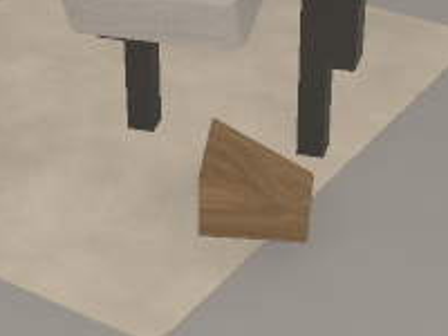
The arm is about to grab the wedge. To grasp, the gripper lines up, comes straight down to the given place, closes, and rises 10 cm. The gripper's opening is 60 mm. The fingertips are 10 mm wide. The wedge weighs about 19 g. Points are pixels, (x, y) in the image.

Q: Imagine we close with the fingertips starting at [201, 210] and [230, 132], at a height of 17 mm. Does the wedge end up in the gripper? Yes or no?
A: Yes
